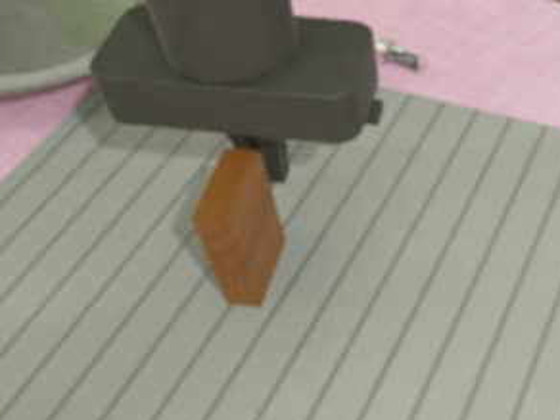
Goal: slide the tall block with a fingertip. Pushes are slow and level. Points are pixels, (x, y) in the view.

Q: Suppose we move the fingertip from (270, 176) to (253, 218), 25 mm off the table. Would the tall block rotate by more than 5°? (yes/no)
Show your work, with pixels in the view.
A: In the view, it goes mostly down.
The center of mass is at (243, 230). Projected to the push's height, it's at (246, 238).
The push's line passes through the center of mass.
Pushing down, through the center of mass, slides it with almost no turn.
Answer: no
